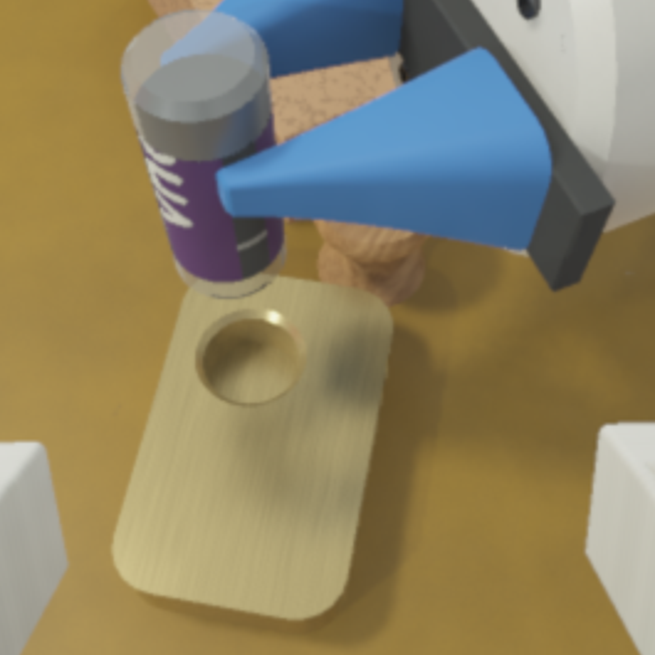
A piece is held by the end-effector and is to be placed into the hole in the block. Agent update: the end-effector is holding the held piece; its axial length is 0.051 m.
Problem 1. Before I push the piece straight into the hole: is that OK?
Yes. It's lined up and straight, so slide it straight in.
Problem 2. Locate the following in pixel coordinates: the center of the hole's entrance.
x=250, y=356
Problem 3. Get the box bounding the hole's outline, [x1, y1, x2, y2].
[202, 314, 299, 400]
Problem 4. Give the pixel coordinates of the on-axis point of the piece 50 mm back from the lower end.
x=193, y=58
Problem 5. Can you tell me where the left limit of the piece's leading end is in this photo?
x=186, y=265
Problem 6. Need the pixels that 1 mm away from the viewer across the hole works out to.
3.4
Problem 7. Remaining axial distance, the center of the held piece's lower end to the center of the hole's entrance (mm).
41 mm
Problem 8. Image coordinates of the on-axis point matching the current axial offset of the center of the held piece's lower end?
x=232, y=256
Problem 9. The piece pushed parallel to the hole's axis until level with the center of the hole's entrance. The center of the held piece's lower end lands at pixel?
x=249, y=357
